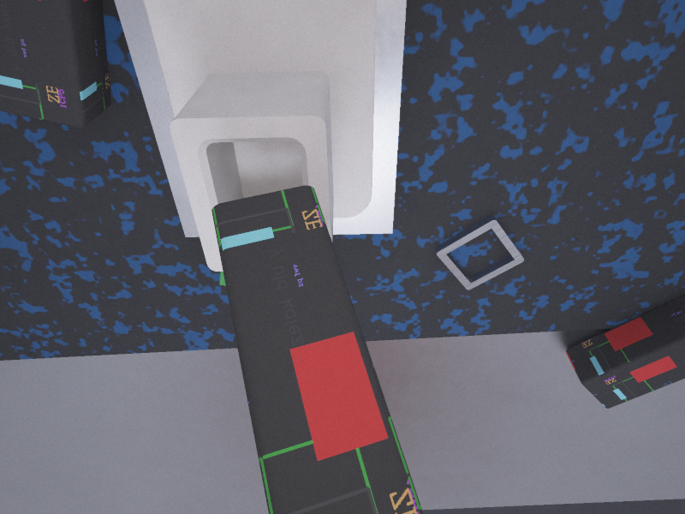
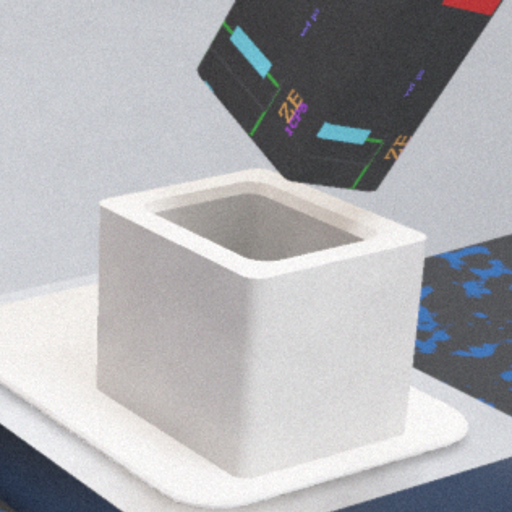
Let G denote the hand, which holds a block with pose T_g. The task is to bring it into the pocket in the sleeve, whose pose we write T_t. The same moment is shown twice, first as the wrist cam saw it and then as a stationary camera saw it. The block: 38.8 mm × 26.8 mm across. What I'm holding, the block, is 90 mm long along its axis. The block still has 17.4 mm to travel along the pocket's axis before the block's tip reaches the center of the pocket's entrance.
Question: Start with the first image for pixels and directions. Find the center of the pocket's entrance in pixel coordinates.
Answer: (259, 203)
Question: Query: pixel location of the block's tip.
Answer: (270, 233)
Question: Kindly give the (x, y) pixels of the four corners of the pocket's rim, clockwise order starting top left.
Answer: (202, 145), (298, 143), (308, 252), (227, 253)
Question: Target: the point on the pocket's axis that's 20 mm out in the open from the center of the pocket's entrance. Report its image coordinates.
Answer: (249, 240)
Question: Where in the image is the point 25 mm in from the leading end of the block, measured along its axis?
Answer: (290, 310)
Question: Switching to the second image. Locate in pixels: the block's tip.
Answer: (283, 132)
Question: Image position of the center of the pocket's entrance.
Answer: (257, 219)
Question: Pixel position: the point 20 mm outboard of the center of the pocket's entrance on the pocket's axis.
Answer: (263, 124)
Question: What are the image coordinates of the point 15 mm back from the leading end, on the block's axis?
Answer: (322, 69)
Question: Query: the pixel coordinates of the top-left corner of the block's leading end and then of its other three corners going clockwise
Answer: (195, 72), (282, 87), (373, 192), (285, 181)
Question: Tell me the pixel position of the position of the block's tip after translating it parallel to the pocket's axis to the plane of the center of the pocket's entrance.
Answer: (278, 213)
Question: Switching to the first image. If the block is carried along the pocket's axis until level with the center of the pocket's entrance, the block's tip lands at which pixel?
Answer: (277, 202)
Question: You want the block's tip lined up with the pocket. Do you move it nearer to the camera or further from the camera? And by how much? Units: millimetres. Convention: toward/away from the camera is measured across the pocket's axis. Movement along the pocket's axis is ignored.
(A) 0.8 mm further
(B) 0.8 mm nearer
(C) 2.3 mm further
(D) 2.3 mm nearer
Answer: C
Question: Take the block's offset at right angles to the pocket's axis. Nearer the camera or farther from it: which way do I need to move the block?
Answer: Farther from it.
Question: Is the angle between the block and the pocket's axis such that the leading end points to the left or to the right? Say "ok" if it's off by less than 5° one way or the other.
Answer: Left
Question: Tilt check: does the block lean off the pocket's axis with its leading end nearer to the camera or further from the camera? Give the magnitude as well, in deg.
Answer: Nearer, 16°
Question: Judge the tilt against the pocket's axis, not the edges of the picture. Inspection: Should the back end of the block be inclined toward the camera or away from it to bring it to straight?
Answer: The back end should be inclined 16° toward the camera.
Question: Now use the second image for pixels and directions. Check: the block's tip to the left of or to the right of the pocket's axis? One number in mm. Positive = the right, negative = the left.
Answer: 4.2
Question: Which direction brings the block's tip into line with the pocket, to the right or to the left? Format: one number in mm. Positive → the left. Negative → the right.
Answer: 4.2
